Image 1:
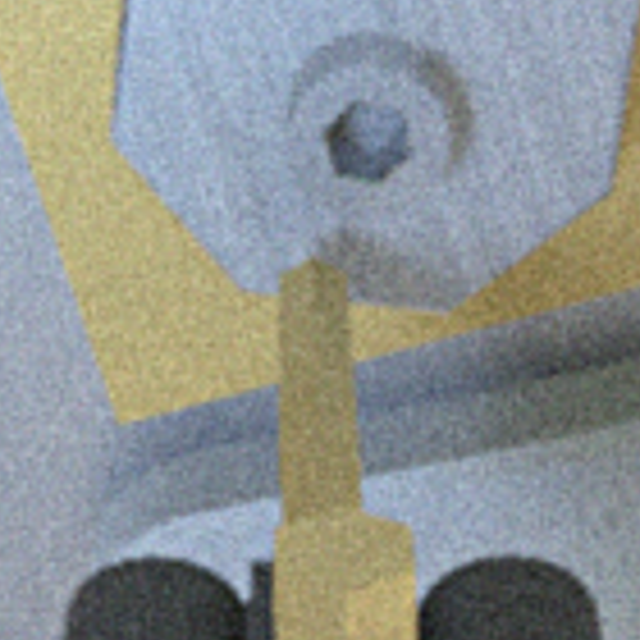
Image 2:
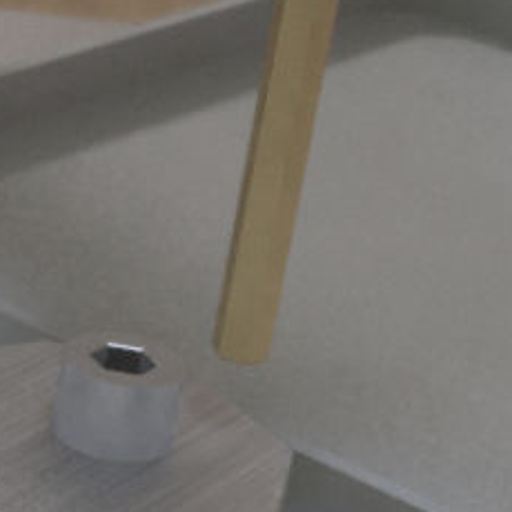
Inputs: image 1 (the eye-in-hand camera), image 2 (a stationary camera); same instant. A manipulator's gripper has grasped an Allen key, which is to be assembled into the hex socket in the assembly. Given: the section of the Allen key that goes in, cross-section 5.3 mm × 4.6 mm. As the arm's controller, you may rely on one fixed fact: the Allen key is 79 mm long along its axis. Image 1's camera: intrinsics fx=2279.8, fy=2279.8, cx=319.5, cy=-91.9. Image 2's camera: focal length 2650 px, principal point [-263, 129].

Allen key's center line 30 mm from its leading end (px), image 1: [321, 522]
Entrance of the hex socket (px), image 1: [368, 143]
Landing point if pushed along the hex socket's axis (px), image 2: [238, 356]
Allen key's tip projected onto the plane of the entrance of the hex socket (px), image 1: [313, 288]
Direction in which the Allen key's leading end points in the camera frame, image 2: [-0.11, 0.93, 0.34]
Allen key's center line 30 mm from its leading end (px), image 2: [298, 41]
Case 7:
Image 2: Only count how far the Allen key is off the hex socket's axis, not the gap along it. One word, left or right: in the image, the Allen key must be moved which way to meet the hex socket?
left
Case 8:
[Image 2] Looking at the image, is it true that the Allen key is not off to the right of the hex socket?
No
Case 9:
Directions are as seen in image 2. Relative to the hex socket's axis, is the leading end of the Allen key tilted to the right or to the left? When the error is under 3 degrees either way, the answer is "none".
none
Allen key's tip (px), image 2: [239, 354]
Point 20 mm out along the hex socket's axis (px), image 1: [375, 262]
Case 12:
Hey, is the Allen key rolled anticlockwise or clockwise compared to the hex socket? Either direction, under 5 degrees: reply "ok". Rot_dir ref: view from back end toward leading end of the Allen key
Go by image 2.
Clockwise
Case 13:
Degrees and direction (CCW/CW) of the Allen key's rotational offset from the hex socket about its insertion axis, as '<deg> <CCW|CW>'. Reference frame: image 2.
16 CW
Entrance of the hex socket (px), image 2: [123, 358]
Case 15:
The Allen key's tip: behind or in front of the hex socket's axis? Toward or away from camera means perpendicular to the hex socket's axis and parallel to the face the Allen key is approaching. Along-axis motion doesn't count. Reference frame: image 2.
Behind
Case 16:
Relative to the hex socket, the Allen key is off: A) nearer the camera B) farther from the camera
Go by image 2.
B
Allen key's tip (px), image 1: [313, 289]
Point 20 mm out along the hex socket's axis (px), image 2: [159, 153]
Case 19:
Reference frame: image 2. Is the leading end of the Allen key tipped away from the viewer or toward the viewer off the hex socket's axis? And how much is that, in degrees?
Toward, 2 degrees
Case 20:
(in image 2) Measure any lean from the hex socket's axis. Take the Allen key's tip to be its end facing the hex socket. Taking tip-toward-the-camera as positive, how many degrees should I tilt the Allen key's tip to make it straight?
-2 degrees
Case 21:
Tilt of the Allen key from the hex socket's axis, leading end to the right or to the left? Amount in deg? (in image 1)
Left, 1 degree
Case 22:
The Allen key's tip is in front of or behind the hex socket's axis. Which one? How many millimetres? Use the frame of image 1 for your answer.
Behind, 10.5 mm
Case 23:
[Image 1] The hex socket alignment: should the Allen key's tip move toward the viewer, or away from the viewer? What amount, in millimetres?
Toward, 10.5 mm
